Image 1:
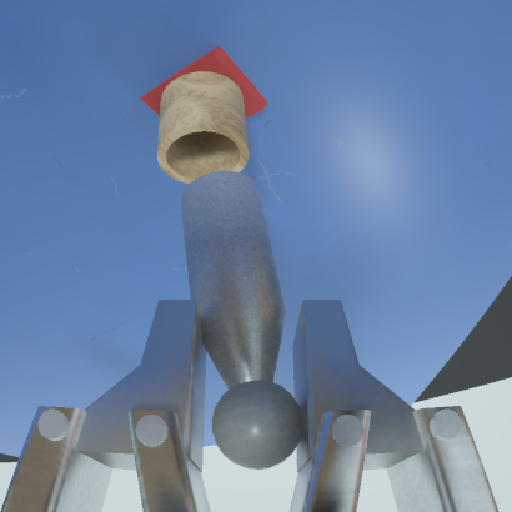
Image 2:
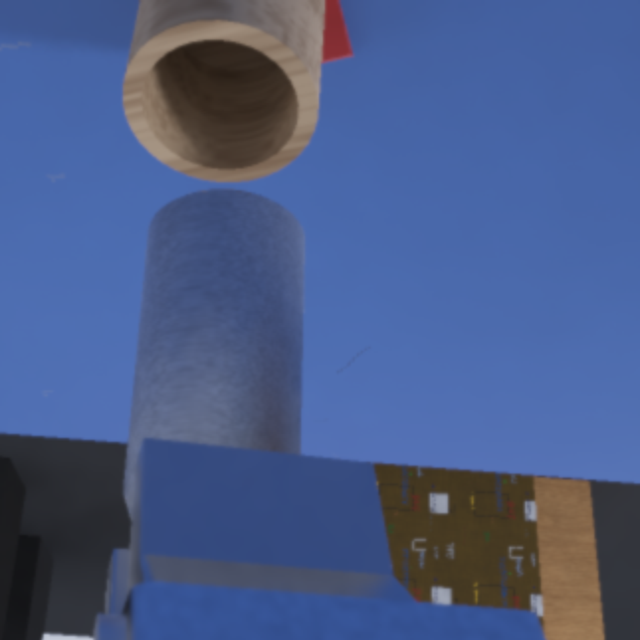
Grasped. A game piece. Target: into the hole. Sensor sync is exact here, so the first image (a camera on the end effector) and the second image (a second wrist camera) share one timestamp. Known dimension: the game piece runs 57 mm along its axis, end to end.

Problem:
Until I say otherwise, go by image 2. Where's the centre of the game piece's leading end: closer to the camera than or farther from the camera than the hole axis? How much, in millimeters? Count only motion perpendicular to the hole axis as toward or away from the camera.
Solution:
farther, 4.0 mm

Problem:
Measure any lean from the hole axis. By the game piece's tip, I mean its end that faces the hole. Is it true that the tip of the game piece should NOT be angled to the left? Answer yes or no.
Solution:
yes

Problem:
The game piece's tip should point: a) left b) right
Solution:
b

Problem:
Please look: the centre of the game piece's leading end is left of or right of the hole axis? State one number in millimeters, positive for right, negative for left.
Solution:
2.5

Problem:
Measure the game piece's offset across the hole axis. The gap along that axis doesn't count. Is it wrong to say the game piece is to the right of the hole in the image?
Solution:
No

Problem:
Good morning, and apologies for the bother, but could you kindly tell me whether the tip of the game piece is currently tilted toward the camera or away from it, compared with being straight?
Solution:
Toward

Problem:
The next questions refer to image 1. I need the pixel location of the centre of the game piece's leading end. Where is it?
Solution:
(219, 196)

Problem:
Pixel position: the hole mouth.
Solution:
(203, 156)

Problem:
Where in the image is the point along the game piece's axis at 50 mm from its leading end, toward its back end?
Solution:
(257, 425)

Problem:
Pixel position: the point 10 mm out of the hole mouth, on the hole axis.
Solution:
(203, 189)

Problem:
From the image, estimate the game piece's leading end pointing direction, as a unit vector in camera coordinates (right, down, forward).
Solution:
[-0.16, -0.88, 0.45]

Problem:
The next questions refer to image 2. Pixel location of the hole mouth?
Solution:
(219, 109)

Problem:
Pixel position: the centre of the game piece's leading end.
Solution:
(226, 237)

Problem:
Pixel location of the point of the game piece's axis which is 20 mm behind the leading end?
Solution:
(217, 403)

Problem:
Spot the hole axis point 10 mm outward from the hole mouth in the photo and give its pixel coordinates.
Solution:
(211, 176)

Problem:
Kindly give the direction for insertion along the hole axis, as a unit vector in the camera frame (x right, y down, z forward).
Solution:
[0.09, -0.90, 0.42]

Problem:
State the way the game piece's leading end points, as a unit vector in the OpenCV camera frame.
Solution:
[0.05, -0.94, 0.33]

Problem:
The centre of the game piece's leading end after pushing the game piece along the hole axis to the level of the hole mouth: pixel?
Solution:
(237, 140)

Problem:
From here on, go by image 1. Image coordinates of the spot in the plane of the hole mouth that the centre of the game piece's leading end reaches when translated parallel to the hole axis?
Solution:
(217, 147)
